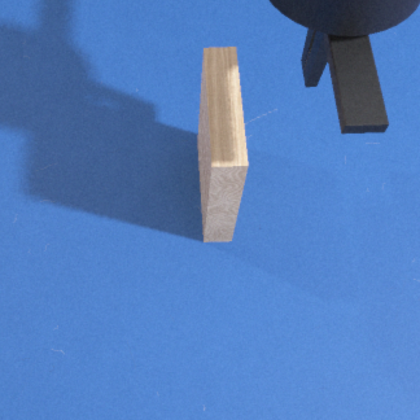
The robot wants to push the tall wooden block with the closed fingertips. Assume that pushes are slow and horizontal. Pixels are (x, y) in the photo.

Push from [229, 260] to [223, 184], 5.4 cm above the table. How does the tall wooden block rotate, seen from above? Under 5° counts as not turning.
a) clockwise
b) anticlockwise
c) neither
c
